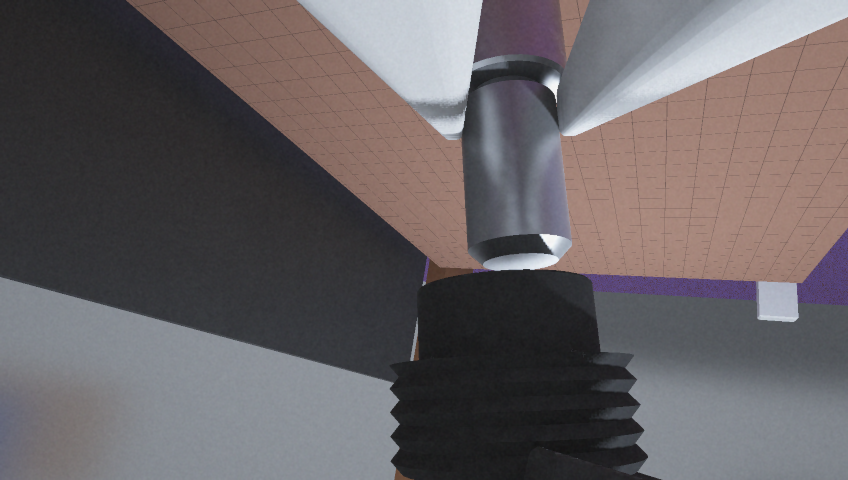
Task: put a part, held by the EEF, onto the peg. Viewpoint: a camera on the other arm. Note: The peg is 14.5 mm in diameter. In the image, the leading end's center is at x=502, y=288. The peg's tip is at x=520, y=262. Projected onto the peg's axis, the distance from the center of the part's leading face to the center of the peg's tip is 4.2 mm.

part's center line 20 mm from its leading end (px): x=514, y=451
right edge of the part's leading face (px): x=591, y=282
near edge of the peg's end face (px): x=520, y=253
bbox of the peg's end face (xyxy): [483, 253, 558, 271]
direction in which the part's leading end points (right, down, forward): [-0.03, -0.96, 0.28]
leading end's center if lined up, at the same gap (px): x=522, y=292

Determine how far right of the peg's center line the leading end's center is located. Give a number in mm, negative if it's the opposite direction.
-2.7

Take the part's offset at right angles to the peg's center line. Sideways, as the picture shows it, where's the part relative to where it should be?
Too far left

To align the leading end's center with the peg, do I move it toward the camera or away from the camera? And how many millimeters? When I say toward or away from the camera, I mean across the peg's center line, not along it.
away, 4.3 mm

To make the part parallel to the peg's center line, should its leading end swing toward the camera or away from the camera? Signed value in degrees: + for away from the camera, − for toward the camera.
0

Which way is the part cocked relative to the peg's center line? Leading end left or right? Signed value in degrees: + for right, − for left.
0
